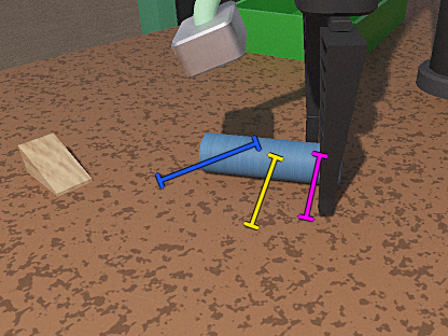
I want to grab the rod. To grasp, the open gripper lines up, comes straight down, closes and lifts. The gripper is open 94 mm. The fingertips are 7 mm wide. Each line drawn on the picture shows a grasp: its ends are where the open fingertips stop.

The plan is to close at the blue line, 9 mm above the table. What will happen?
It slips out as the fingers close.
